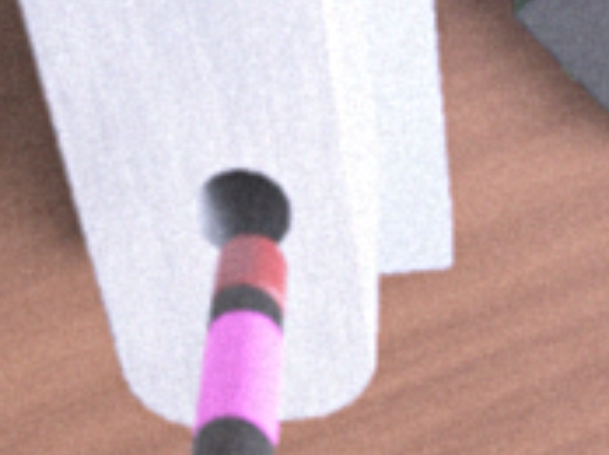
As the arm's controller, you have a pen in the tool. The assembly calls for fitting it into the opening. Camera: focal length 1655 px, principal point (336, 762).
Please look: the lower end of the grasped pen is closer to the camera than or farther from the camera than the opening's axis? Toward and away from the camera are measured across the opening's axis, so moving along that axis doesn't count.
Closer
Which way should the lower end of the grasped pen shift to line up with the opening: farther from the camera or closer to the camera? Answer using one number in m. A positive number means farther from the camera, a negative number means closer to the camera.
+0.0070
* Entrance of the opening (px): (242, 213)
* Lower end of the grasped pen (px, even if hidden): (252, 263)
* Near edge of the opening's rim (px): (247, 168)
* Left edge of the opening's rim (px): (193, 206)
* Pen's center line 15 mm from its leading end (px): (243, 345)
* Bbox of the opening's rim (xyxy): [193, 168, 292, 256]
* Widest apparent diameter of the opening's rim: 100 px
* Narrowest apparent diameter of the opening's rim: 88 px
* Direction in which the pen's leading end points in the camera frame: [0.02, -0.76, 0.65]
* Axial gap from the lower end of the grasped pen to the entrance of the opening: 0.0203 m
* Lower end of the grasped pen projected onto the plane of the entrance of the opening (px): (262, 162)
